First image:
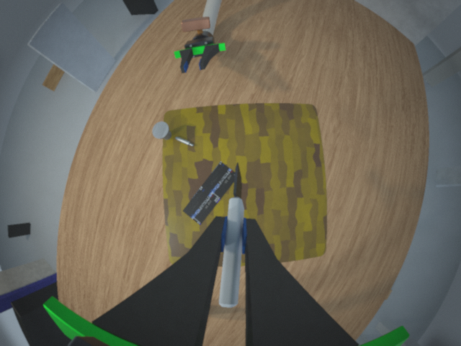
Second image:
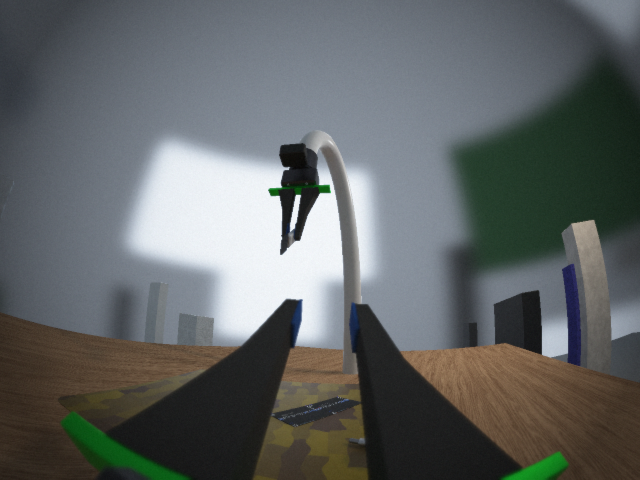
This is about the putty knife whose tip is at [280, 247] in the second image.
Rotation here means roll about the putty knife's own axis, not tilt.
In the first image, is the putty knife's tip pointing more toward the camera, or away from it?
away
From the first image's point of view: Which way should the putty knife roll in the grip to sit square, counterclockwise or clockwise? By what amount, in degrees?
clockwise, 11°
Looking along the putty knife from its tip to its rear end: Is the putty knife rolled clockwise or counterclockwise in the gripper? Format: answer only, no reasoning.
clockwise
